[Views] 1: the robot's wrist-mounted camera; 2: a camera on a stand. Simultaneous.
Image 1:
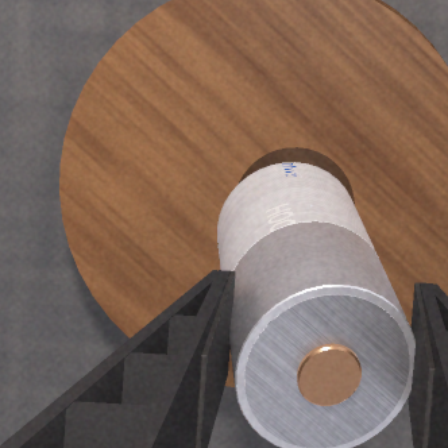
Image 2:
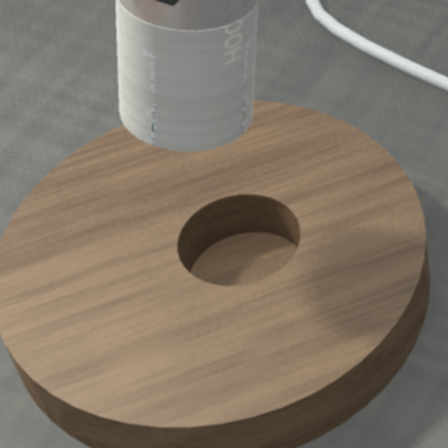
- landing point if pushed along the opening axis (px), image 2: (217, 229)
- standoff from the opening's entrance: 34.4 mm
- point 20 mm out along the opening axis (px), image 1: (288, 234)
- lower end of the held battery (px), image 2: (186, 112)
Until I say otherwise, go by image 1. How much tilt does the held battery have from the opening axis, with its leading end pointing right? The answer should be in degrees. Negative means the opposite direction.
-11
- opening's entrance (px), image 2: (238, 238)
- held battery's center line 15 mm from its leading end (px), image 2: (187, 48)
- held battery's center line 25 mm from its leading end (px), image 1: (305, 289)
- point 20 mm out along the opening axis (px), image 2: (222, 172)
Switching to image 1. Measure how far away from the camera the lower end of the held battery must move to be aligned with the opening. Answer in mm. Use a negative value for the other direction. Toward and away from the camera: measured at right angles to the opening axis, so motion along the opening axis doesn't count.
5.7
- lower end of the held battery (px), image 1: (287, 227)
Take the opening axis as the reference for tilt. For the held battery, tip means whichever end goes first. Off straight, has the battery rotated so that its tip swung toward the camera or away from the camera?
Toward the camera
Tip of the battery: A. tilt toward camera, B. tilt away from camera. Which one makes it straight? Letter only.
B
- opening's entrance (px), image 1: (294, 206)
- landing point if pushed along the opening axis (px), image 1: (297, 181)
